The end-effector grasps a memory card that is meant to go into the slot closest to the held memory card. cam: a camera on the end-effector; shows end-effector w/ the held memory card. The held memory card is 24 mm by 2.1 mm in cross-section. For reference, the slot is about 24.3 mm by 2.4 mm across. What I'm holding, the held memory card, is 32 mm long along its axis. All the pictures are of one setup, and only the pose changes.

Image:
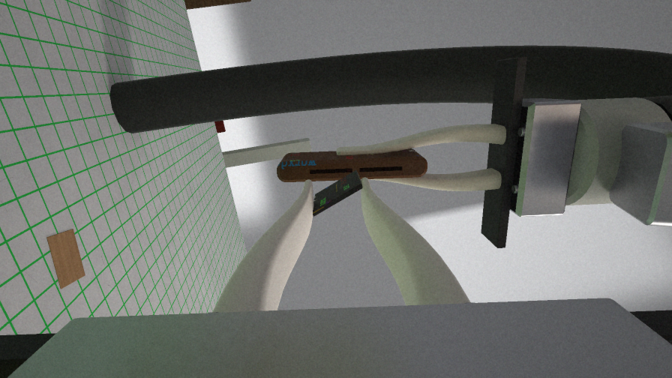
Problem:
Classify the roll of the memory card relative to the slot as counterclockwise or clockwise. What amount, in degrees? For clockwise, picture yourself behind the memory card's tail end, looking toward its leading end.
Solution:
28.9 deg counterclockwise
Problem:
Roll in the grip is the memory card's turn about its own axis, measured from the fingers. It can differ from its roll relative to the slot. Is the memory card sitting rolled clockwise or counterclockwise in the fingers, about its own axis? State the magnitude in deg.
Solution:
28.9 deg counterclockwise
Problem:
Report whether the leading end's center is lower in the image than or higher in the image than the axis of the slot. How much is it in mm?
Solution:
0.7 mm lower
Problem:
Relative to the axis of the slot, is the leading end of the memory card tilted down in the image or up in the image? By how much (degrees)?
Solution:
3.8 deg down
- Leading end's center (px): (336, 183)
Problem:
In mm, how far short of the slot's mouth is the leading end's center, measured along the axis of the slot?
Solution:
Can't tell exactly from nearly end-on: probably 16 to 37 mm. A look from the side would help.

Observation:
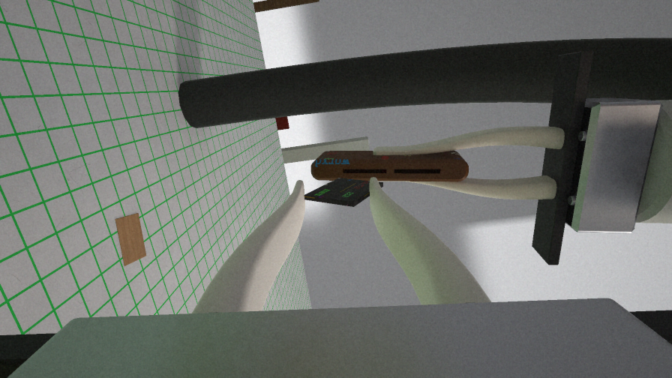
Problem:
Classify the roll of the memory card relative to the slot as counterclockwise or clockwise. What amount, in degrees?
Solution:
0.0 deg
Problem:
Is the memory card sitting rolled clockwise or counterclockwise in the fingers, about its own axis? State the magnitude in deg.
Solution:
0.1 deg clockwise
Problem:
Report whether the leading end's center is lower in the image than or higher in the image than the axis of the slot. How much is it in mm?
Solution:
0.0 mm
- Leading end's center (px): (360, 182)
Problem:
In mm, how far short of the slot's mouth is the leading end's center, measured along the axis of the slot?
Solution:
Can't tell exactly from nearly end-on: probably 15 to 35 mm. A look from the side would help.

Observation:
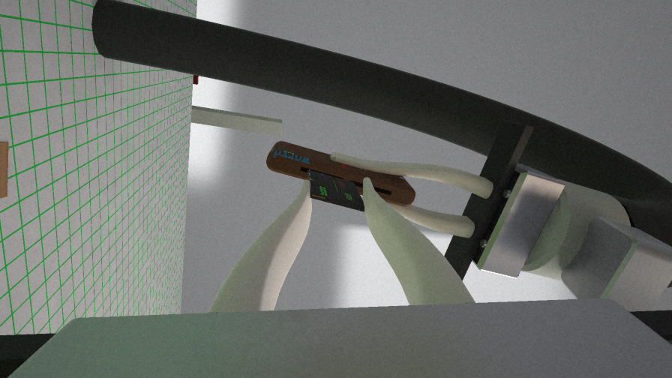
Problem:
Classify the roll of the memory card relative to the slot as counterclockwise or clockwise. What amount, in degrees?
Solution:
1.5 deg clockwise
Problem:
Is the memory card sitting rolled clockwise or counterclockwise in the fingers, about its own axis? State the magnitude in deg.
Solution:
20.5 deg clockwise
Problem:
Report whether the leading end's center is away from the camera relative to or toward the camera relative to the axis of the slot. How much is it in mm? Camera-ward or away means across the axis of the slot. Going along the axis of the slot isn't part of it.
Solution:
2.8 mm toward
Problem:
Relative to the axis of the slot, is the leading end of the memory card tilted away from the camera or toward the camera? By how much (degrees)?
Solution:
2.9 deg toward
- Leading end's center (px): (330, 177)
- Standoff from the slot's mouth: 17.2 mm

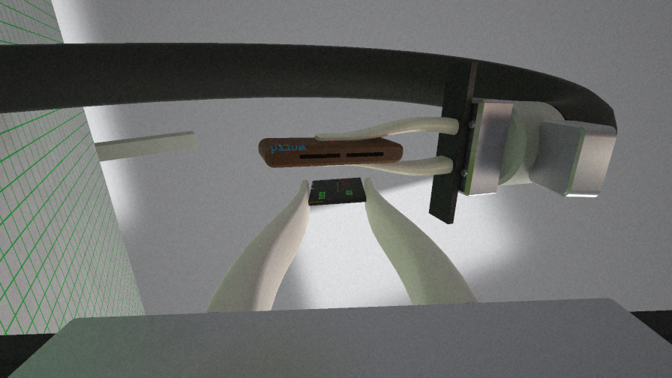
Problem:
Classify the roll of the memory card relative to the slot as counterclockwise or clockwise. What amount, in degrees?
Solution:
6.2 deg counterclockwise
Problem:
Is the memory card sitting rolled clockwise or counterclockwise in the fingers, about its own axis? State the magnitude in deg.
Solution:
1.8 deg counterclockwise
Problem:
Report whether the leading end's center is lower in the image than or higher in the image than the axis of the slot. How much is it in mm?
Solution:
6.3 mm lower
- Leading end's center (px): (336, 180)
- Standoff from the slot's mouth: 29.4 mm

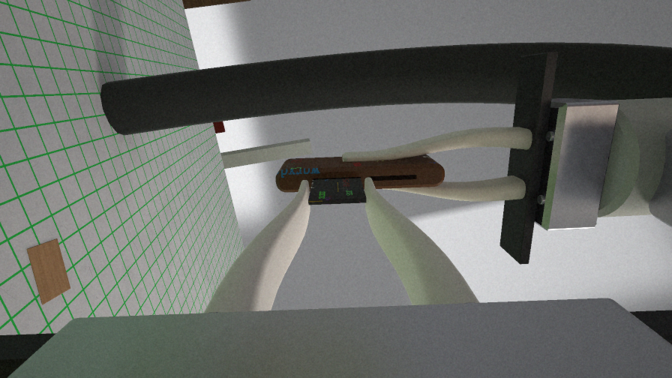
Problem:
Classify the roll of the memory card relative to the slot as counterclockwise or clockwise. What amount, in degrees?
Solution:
0.0 deg
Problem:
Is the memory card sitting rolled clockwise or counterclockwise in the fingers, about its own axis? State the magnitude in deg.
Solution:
0.0 deg
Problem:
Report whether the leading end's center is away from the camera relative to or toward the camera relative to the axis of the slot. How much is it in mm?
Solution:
0.0 mm
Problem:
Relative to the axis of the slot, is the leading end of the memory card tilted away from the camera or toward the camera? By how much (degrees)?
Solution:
0.0 deg
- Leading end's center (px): (336, 180)
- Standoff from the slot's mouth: 1.7 mm

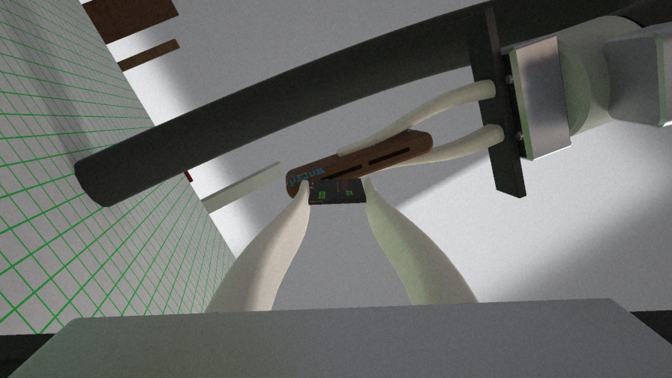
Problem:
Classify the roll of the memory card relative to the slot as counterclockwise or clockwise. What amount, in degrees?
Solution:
16.0 deg clockwise
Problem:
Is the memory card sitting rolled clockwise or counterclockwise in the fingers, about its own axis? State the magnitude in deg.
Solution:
0.0 deg
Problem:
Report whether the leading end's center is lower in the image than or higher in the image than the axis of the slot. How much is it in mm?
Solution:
0.5 mm lower
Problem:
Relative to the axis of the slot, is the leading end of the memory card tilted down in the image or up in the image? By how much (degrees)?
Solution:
3.1 deg up
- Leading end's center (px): (336, 180)
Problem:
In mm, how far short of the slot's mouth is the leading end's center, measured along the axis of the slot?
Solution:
Can't tell exactly from nearly end-on: probably 9 to 29 mm. A look from the side would help.

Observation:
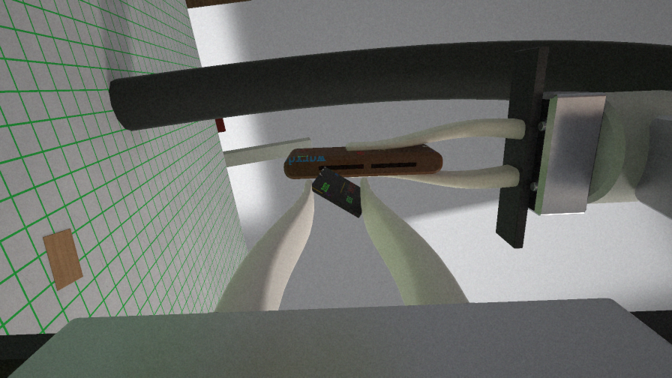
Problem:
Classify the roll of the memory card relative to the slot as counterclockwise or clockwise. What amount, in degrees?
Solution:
31.5 deg clockwise
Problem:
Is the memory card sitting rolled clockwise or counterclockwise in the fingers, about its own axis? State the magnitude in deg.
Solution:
31.5 deg clockwise
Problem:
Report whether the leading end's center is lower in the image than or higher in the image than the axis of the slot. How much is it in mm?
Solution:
3.2 mm lower
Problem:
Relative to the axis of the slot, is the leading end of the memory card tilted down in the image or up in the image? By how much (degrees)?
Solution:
1.1 deg up
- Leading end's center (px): (344, 180)
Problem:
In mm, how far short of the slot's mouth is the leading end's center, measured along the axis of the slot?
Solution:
Can't tell exactly from nearly end-on: probably 7 to 27 mm. A look from the side would help.
